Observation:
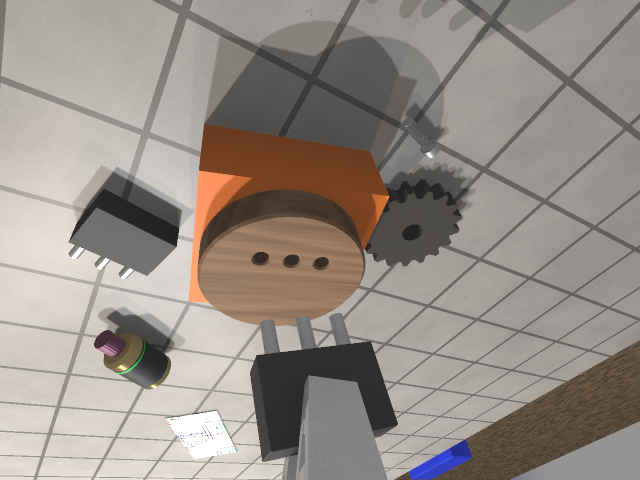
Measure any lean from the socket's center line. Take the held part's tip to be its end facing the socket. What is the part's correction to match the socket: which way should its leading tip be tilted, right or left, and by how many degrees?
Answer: Right, 5 degrees
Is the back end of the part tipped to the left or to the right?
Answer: right
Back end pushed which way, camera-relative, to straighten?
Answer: Toward the camera.
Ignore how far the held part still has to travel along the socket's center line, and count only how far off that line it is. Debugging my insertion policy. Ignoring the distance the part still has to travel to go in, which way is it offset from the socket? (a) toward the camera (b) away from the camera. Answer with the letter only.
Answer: a
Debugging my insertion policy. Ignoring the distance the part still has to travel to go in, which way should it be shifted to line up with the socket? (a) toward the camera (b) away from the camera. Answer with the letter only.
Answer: b
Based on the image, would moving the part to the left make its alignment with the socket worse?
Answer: No
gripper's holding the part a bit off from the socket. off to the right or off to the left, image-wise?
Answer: to the right
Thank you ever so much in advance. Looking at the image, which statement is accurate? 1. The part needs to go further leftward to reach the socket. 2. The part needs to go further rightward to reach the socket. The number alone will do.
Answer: 1
